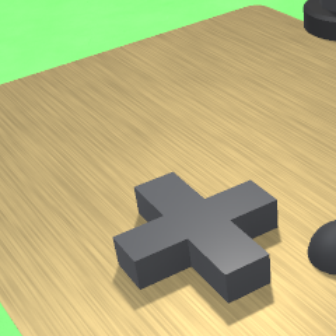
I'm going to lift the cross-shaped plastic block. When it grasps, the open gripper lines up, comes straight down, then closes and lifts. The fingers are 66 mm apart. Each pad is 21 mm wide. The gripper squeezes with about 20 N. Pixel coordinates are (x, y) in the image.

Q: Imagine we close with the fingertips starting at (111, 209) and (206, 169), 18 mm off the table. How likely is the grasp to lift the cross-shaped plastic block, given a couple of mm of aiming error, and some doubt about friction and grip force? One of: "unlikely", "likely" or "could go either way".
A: could go either way
